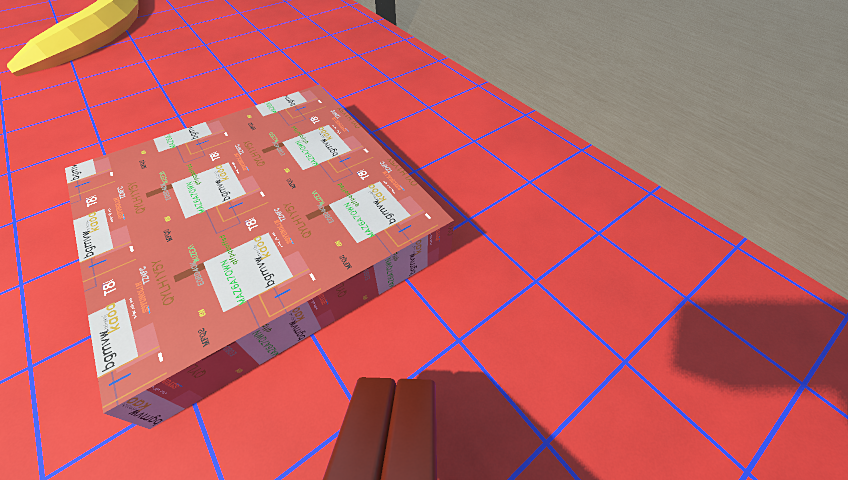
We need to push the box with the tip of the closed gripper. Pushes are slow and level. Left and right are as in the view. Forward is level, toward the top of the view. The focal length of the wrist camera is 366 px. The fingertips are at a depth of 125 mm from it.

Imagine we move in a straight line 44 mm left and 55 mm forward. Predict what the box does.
It slides along with almost no turn.

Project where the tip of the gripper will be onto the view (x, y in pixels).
[299, 268]

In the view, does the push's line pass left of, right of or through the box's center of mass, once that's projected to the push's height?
Through it

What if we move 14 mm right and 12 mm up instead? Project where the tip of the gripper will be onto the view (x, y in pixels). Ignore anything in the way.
[438, 392]

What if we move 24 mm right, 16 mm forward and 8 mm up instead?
[464, 348]

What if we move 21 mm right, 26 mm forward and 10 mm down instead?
[453, 341]
